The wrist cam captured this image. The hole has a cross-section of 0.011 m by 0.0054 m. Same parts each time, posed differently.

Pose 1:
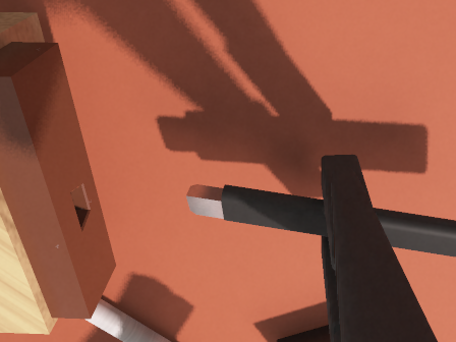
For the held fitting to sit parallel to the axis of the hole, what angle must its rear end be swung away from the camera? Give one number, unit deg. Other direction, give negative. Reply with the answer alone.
1
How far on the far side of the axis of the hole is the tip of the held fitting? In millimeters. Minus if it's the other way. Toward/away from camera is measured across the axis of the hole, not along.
4.3
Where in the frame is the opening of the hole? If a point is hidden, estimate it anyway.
(81, 204)

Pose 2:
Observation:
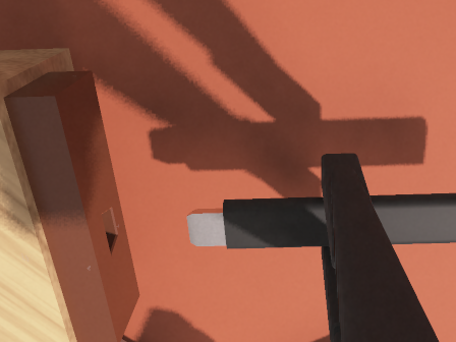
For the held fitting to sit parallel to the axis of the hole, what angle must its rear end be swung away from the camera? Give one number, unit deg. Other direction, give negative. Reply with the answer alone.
0
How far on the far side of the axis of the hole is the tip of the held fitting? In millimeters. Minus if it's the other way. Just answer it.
0.0
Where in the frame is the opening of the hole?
(110, 227)

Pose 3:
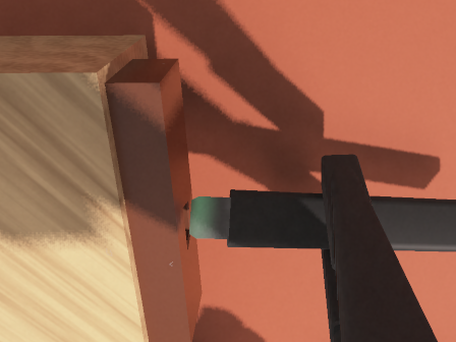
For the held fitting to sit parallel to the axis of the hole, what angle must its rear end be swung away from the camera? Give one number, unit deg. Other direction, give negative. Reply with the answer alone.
-10
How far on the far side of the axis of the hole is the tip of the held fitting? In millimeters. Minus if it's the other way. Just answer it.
-3.8
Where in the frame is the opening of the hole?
(187, 222)

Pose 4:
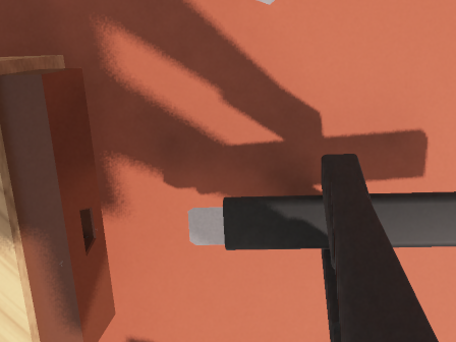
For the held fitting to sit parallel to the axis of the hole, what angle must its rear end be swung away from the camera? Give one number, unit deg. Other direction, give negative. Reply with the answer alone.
4
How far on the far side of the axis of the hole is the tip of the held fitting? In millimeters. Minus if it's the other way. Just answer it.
5.4
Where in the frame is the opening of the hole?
(88, 227)

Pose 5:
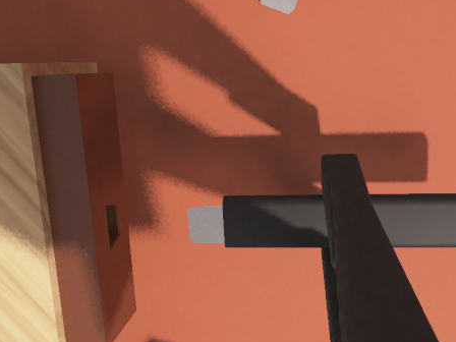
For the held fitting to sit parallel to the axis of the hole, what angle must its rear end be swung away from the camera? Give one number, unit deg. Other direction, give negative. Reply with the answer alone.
0
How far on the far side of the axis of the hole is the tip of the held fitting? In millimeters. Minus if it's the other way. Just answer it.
0.5
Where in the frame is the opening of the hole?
(113, 222)

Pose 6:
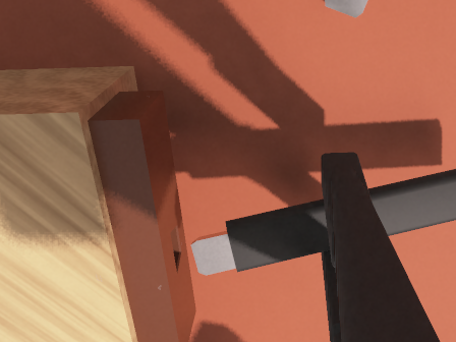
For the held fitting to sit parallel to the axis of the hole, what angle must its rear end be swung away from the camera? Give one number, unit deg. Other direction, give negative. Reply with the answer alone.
-3
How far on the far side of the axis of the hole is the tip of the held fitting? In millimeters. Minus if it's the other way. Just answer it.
-3.3
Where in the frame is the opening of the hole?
(176, 245)

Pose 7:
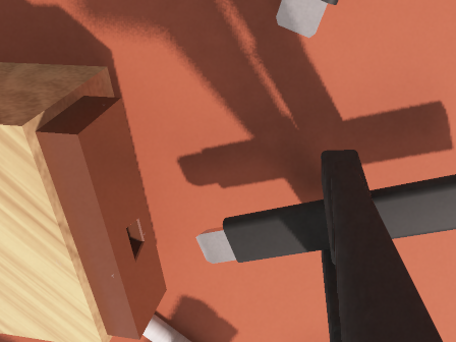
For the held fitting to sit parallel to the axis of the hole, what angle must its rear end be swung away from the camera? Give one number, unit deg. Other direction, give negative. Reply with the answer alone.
11
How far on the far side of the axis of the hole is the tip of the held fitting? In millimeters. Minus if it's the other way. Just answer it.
3.8
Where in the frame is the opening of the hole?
(136, 237)
